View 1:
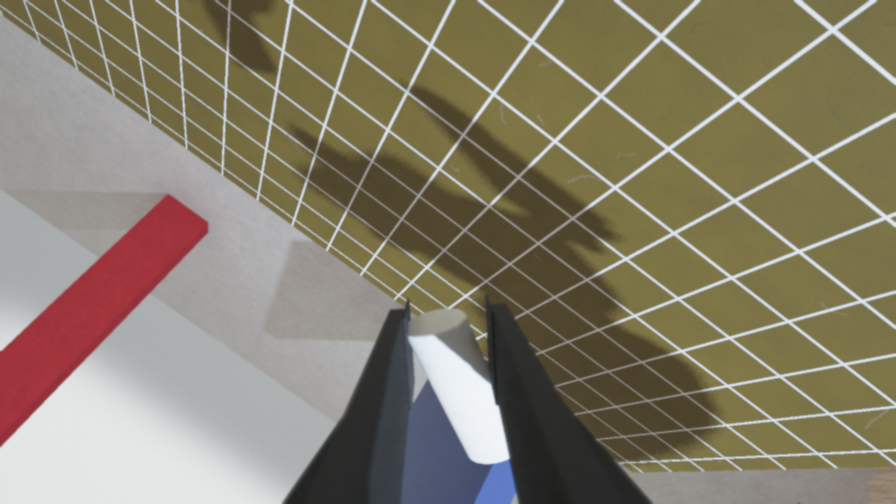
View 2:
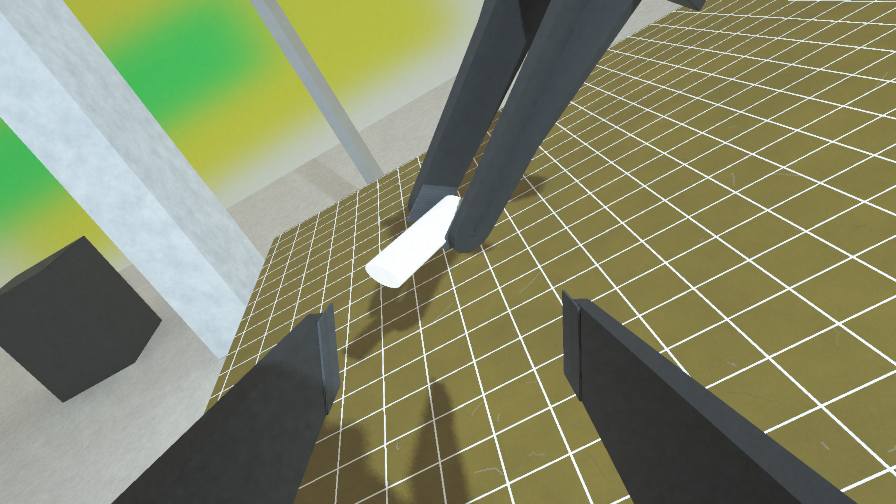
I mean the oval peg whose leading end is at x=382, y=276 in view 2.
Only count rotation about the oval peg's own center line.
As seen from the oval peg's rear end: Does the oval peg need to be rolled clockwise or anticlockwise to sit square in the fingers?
Anticlockwise
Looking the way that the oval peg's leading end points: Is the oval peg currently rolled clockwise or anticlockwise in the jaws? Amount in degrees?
Clockwise, 4°
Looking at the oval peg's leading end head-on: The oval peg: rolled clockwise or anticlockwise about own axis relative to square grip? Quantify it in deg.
Anticlockwise, 4°
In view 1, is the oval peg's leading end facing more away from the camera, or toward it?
Away
